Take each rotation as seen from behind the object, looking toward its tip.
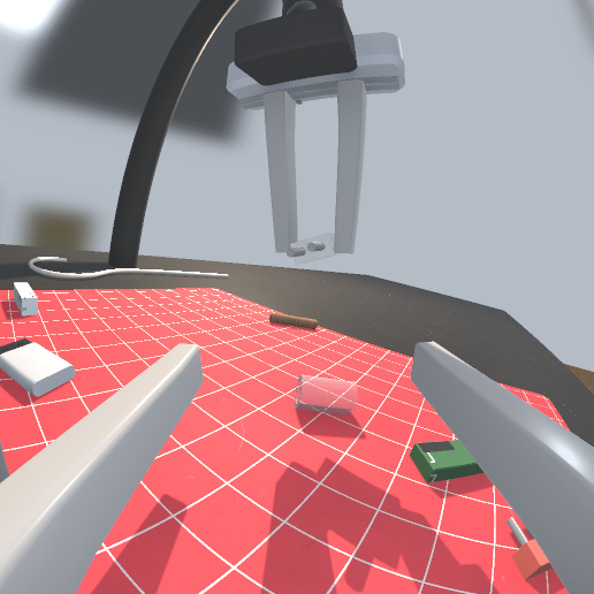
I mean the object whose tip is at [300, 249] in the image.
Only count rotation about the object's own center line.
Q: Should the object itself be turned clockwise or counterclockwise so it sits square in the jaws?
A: Counterclockwise
